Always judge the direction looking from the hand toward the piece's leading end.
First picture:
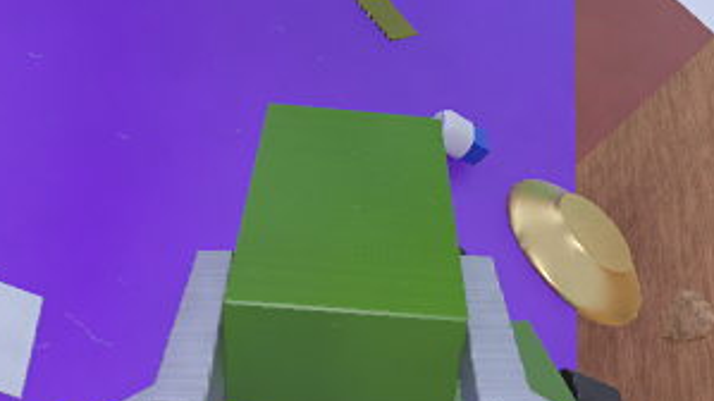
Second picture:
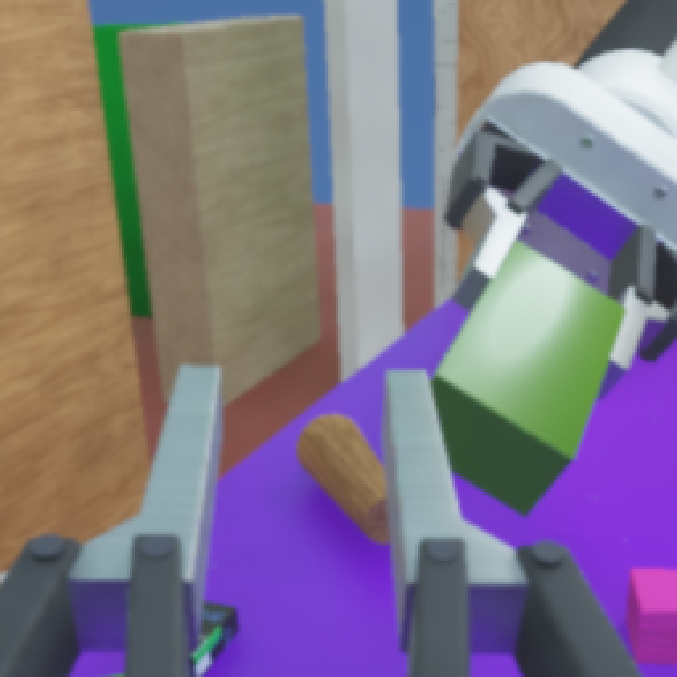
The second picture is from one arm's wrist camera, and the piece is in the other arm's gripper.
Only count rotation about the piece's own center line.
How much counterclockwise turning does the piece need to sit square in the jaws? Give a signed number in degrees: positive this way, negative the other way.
3
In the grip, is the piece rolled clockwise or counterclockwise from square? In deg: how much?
clockwise, 3°
